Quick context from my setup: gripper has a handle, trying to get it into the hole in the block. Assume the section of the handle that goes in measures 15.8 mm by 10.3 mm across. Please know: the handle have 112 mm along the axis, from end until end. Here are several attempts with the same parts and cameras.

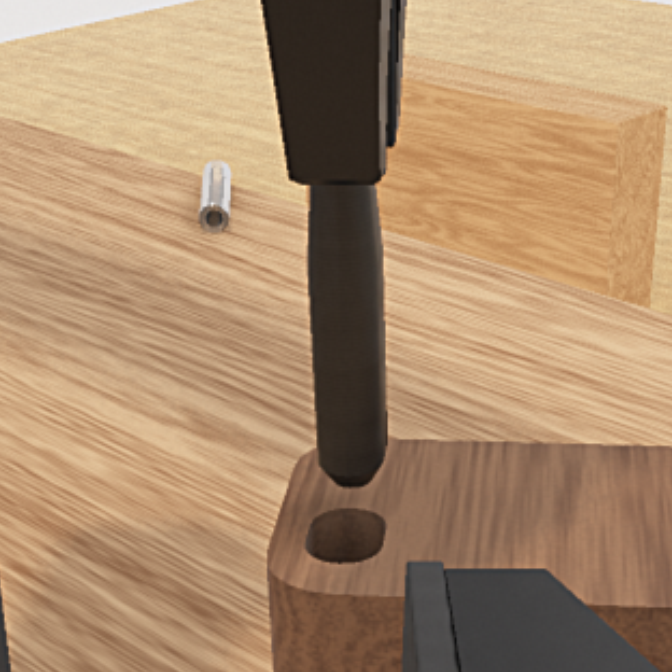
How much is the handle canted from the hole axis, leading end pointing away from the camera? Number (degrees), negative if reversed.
4.2
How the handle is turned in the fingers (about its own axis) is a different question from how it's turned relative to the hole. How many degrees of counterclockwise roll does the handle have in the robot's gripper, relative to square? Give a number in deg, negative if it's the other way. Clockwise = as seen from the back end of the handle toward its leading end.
0.0
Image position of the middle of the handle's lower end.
(353, 472)
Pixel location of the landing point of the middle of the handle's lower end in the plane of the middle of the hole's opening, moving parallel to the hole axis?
(354, 502)
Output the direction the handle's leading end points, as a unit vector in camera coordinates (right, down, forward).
[0.05, 0.79, 0.62]

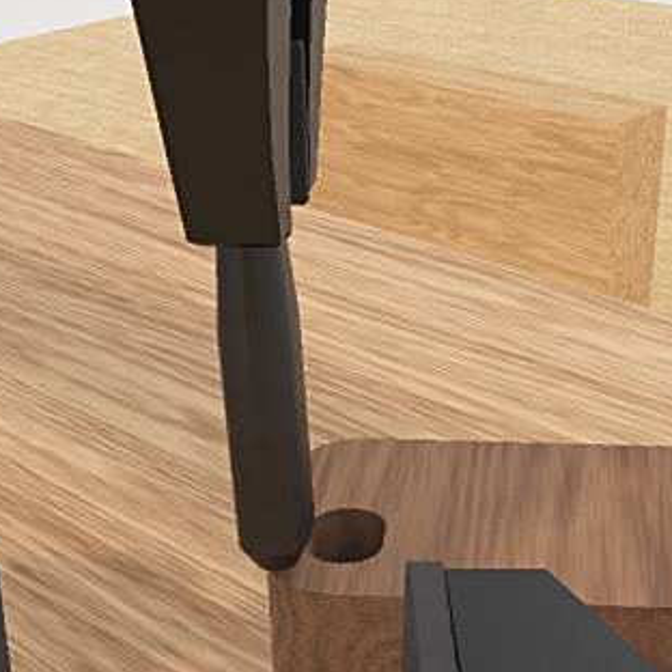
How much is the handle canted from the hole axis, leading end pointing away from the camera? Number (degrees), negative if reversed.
-3.5
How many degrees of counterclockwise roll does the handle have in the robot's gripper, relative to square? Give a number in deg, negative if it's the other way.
0.1
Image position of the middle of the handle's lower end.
(279, 556)
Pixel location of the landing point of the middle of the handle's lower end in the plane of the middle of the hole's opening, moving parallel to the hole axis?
(280, 565)
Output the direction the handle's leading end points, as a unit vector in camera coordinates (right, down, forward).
[0.07, 0.86, 0.50]

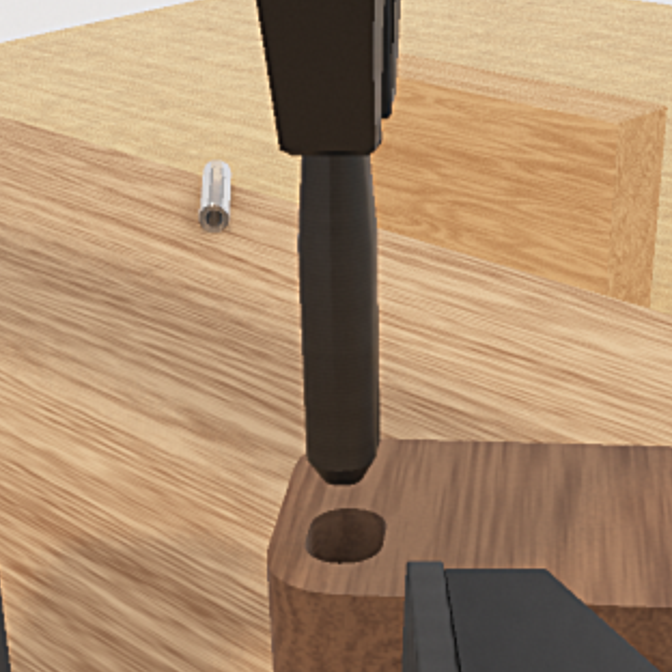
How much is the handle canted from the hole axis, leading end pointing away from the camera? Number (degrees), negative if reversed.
0.0
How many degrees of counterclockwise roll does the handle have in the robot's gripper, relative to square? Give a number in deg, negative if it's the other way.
0.0
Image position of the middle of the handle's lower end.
(344, 471)
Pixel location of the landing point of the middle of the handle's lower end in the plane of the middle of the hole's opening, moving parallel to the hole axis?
(345, 535)
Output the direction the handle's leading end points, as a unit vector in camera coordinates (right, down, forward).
[0.04, 0.83, 0.56]

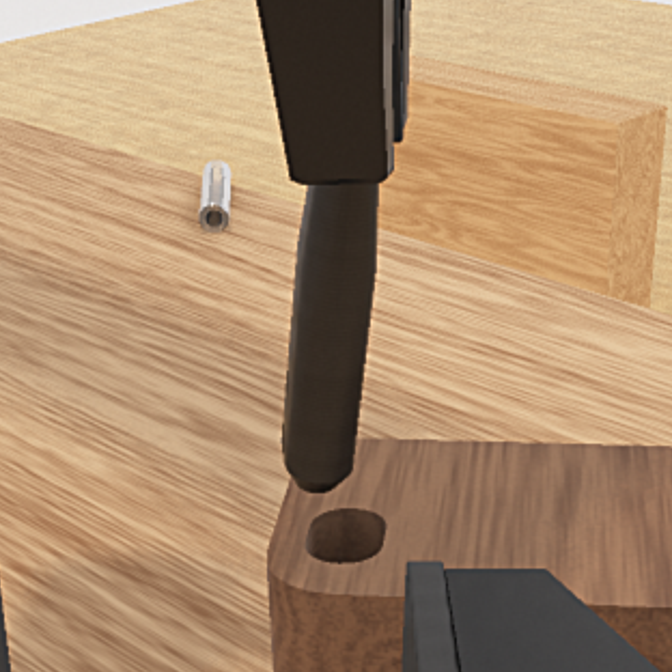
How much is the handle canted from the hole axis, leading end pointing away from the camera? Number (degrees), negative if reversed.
7.8
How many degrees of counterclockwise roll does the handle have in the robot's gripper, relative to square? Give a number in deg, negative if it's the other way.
13.0
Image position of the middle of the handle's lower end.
(314, 475)
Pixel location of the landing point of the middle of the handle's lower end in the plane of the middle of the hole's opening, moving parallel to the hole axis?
(317, 533)
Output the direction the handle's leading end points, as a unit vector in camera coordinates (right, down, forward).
[-0.08, 0.75, 0.66]

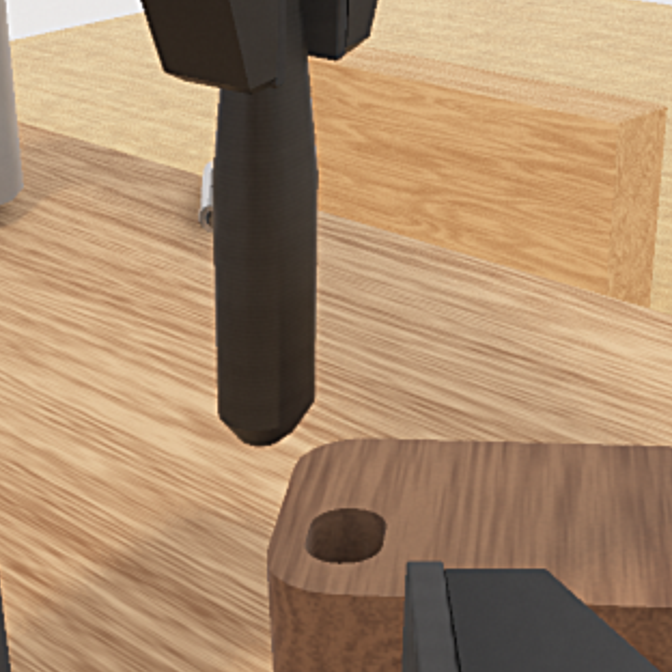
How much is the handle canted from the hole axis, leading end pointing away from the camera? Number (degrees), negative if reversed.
2.5
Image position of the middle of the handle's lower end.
(267, 431)
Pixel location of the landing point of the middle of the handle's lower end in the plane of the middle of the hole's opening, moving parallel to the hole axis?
(275, 569)
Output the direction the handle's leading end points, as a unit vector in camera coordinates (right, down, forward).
[-0.01, 0.81, 0.59]

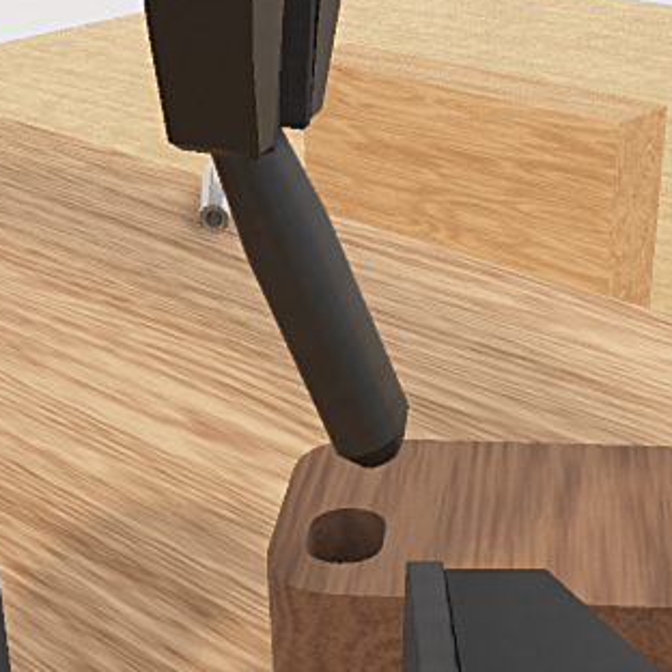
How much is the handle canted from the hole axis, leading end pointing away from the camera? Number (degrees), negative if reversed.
0.5
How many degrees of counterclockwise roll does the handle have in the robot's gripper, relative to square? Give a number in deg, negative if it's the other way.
-2.3
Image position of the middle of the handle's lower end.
(382, 450)
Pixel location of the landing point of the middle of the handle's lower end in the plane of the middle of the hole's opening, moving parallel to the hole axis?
(383, 532)
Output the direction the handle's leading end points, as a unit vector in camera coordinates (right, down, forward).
[0.39, 0.76, 0.51]

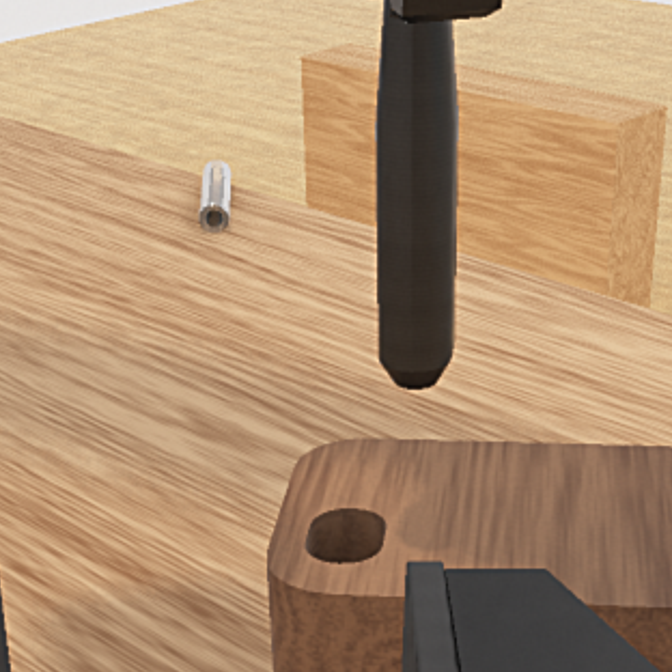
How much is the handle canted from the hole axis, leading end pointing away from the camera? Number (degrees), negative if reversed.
0.0
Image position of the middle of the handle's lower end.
(416, 376)
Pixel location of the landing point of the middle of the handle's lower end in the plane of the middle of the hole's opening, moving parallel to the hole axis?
(416, 540)
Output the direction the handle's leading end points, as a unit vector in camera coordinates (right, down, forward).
[0.04, 0.83, 0.56]

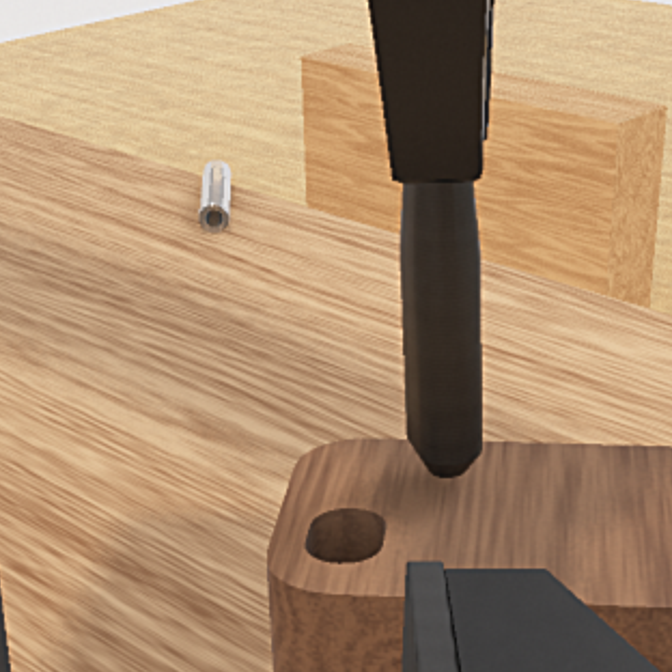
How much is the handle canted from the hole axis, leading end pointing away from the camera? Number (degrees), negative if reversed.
2.6
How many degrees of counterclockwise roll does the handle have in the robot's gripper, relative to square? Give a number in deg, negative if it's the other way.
22.0
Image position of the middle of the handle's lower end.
(444, 463)
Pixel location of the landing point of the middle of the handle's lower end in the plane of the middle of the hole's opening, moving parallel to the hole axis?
(444, 480)
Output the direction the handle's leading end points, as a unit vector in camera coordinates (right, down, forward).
[0.07, 0.80, 0.59]
